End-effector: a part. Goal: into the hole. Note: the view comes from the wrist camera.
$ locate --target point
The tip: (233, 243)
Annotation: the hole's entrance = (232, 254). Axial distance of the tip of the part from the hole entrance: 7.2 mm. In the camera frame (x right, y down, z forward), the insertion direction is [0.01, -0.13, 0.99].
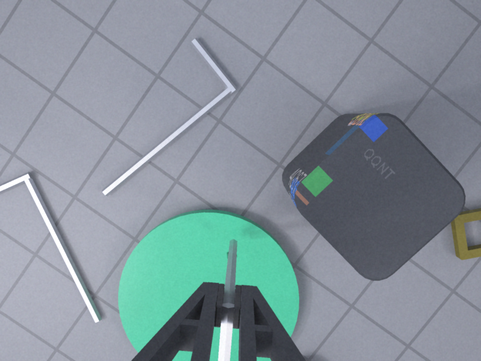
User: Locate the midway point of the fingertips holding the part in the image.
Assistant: (229, 293)

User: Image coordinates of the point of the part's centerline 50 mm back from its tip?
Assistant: (229, 289)

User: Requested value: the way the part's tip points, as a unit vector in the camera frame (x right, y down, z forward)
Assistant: [0.01, -0.13, 0.99]

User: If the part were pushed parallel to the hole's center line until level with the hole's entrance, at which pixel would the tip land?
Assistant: (233, 238)

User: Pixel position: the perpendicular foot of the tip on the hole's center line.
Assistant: (231, 260)

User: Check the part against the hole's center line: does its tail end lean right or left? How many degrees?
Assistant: 0°

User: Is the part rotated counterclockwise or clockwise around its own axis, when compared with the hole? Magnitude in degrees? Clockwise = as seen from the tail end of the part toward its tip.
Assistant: Hard to tell from this view: somewhere between 31° clockwise and 2° clockwise. A closer look or another angle would help.

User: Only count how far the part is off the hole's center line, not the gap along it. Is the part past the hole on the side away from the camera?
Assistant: No
